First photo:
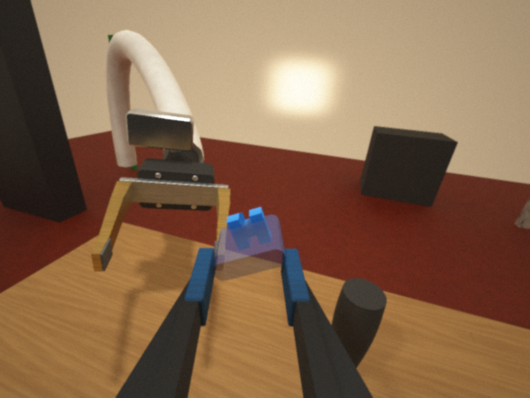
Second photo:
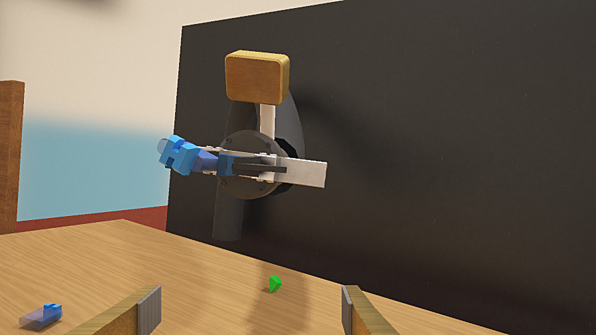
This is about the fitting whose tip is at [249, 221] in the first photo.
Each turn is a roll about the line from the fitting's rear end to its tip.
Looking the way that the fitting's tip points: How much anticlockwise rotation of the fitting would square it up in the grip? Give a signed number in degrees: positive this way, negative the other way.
-19.5

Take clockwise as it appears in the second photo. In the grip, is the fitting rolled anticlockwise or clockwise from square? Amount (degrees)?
clockwise, 19.5 degrees

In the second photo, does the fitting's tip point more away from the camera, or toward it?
toward

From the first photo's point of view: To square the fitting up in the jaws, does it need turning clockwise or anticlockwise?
clockwise
